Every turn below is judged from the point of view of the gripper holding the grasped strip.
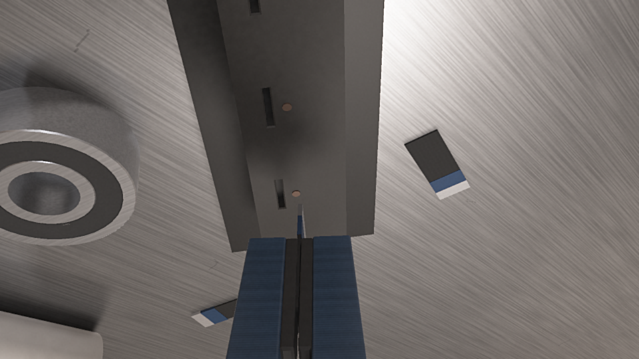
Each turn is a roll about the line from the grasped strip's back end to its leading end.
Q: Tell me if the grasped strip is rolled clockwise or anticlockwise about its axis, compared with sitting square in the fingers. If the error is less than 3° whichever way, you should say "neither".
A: neither
